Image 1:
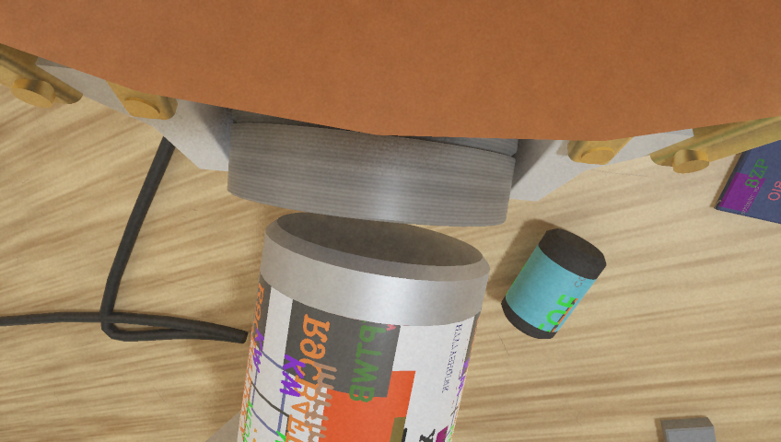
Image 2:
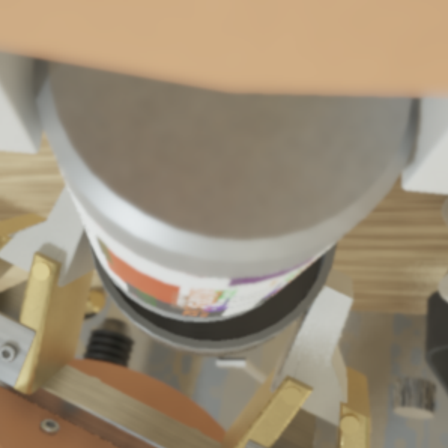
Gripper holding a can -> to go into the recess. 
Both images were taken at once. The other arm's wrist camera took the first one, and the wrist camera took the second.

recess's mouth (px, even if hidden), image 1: (369, 202)
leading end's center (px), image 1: (381, 234)
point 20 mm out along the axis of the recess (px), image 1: (360, 290)
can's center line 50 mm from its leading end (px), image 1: (344, 435)
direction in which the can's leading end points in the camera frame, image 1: [0.18, -0.97, -0.15]
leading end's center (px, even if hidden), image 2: (200, 213)
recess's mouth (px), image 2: (214, 224)
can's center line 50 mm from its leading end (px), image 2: (222, 120)
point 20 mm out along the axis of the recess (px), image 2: (216, 198)
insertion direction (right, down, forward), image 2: [-0.06, 0.25, 0.97]
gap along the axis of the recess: 6.5 mm
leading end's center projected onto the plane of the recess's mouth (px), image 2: (200, 221)
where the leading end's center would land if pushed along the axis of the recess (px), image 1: (384, 204)
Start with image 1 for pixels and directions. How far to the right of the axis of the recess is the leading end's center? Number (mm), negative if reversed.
3.3
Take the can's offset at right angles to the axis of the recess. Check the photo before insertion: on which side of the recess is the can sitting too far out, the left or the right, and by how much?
The right, 3.3 mm
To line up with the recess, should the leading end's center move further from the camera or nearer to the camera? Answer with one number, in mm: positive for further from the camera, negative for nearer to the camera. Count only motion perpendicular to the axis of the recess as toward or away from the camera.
0.8
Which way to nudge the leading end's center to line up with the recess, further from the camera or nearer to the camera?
further
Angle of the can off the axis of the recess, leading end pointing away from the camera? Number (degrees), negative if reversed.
-1
